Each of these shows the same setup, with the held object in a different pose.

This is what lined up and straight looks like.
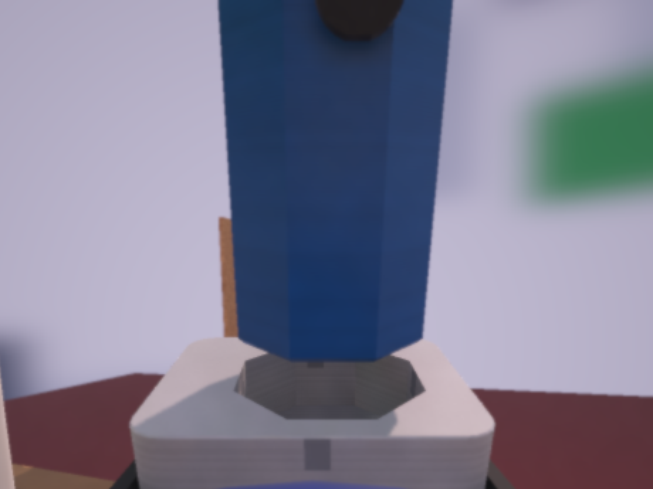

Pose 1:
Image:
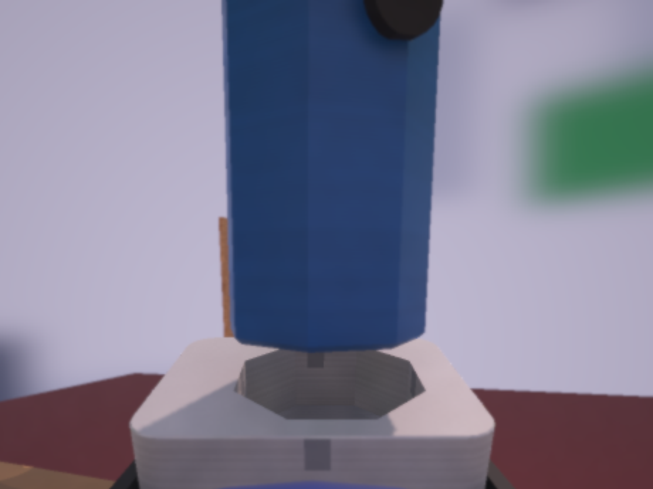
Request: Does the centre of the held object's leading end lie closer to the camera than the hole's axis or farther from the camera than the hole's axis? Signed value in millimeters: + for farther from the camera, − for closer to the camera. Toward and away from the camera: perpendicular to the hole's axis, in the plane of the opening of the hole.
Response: -6
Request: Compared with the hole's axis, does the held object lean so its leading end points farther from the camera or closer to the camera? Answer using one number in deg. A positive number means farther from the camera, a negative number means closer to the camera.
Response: -10
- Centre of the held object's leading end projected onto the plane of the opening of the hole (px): (323,385)
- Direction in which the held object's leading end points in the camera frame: [0.00, 0.99, 0.17]

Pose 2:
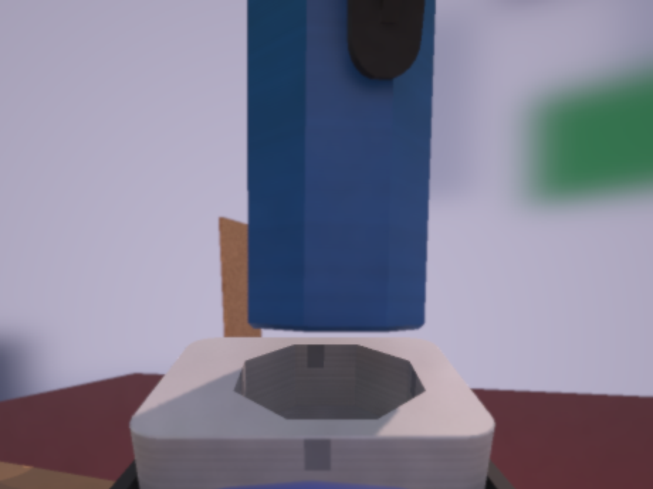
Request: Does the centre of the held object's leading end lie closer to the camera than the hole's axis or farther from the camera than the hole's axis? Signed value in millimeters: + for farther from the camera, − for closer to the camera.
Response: 4
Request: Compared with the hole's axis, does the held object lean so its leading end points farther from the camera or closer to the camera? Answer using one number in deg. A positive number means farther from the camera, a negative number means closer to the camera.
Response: -15
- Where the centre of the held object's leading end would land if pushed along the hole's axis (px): (332,368)
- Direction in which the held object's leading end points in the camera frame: [-0.01, 1.00, 0.09]

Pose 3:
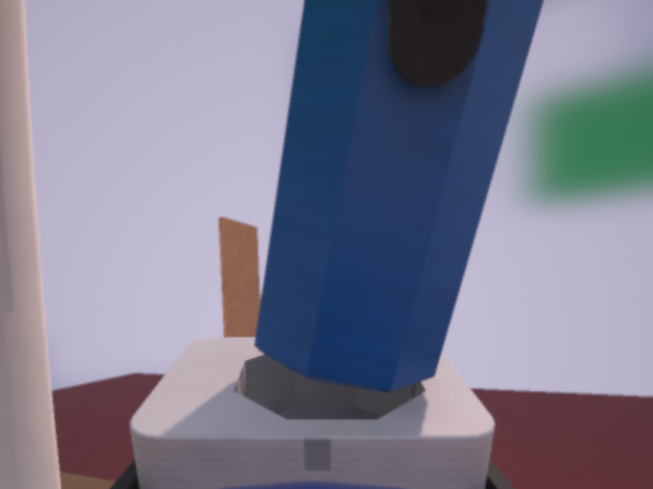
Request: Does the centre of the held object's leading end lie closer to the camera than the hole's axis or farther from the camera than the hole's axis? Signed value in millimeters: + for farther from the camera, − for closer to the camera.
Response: -1
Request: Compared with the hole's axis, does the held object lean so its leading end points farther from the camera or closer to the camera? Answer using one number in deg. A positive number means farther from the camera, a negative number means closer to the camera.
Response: -2
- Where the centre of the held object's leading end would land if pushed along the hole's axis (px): (341,377)
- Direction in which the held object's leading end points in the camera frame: [-0.18, 0.93, 0.31]
